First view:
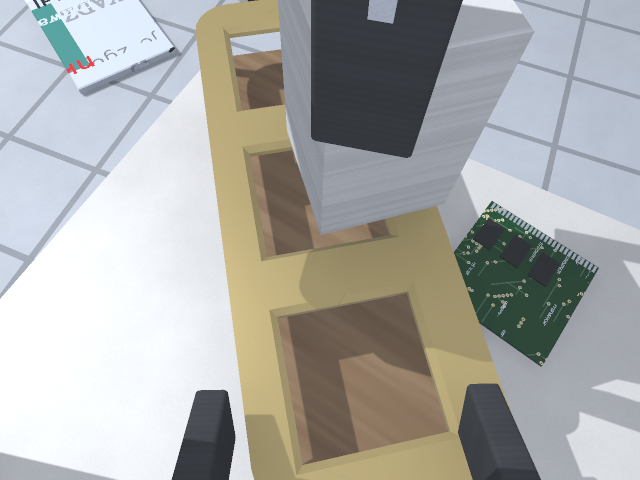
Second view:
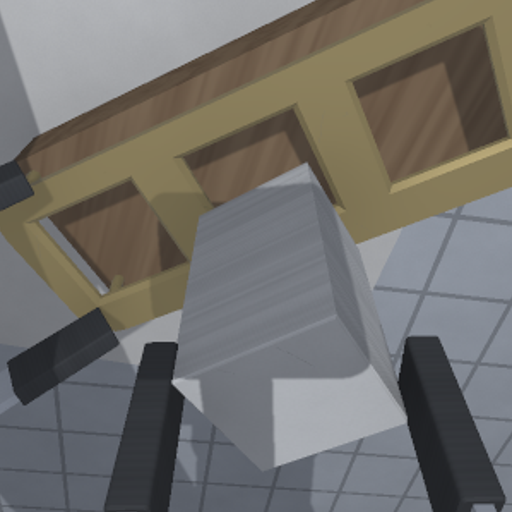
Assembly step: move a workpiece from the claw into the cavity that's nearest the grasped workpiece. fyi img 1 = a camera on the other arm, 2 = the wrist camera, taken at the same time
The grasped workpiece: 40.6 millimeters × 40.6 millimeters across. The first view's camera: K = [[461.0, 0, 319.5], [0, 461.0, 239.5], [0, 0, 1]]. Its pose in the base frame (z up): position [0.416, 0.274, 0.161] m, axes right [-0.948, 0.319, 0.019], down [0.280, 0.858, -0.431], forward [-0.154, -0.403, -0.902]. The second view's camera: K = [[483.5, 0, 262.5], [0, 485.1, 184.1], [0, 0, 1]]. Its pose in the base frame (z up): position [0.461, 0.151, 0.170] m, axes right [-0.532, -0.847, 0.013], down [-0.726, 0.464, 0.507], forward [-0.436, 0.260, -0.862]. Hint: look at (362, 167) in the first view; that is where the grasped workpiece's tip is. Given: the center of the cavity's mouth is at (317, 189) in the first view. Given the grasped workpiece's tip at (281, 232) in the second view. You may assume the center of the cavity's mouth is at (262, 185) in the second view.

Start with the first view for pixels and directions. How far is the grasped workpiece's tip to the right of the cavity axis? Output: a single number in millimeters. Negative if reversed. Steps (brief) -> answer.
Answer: Tip at (362, 167), cavity at (317, 189)
Gap along the axis ≈ 9.0 mm
Pushed straight in, it lands at (360, 182)
Its miss has a component of 41.7 px right
Scale that way ≈ 2.91 px/mm
Offset = 41.7 / 2.91 = 14.3 mm
So: 14.3
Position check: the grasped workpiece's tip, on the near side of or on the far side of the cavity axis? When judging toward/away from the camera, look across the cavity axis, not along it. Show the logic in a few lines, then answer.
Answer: The first view: tip at (362, 167), cavity at (317, 189)
The second view: tip at (281, 232), cavity at (262, 185)
Let g be the gap along the axis, d the offset away from the first view's camera, and s the offset to the right in the first view
s ≈ 14.3 mm
In the first view it looks 7.6 mm out along the axis: 0.53 g + 0.85 d - 0.07 s = 7.6
In the second view it looks 6.2 mm across the axis (right is positive): 0.99 d + 0.11 s = 6.2
Solving: g = 8.7 mm, d = 4.7 mm
So: far side
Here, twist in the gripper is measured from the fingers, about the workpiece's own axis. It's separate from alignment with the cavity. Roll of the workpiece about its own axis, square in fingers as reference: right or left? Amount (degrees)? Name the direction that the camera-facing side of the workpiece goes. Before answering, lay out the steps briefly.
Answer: Across its tip, its midline runs from (304, 181) to (418, 154)
Square in the fingers, that would run from (304, 156) to (422, 178)
So it's rolled about 29° right
So: right, 29 degrees
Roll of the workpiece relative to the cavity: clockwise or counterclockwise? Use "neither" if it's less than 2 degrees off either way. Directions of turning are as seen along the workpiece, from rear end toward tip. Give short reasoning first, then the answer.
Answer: Across its tip, its midline runs from (304, 181) to (418, 154)
Matched to the cavity, that would run from (303, 177) to (420, 158)
So it's rolled about 5° counterclockwise
So: counterclockwise
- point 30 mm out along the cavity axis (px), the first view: (318, 133)
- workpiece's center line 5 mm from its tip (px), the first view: (364, 158)
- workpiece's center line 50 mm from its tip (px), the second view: (290, 348)
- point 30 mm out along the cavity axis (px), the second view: (263, 237)
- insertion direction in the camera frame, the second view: [-0.01, -0.51, 0.86]
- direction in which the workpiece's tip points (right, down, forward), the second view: [-0.01, -0.51, 0.86]
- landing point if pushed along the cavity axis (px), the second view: (280, 217)
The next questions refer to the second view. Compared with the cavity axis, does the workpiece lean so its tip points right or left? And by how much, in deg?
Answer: 0 degrees
